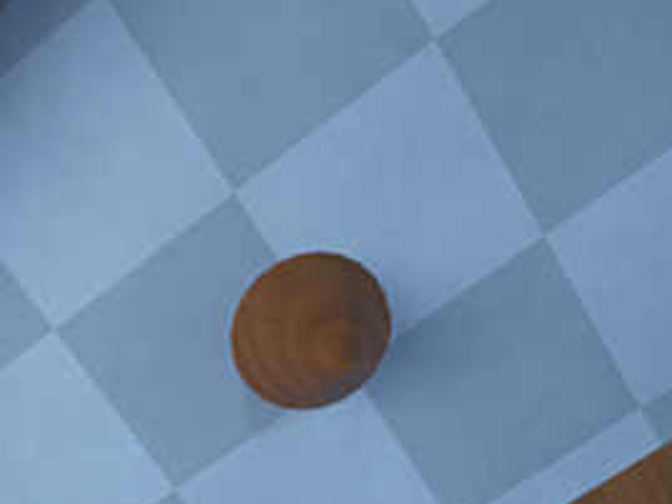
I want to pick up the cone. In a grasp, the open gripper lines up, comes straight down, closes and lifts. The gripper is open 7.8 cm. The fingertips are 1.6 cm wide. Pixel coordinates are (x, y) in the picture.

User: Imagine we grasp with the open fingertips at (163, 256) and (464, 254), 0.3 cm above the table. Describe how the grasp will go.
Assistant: It slips out as the fingers close.
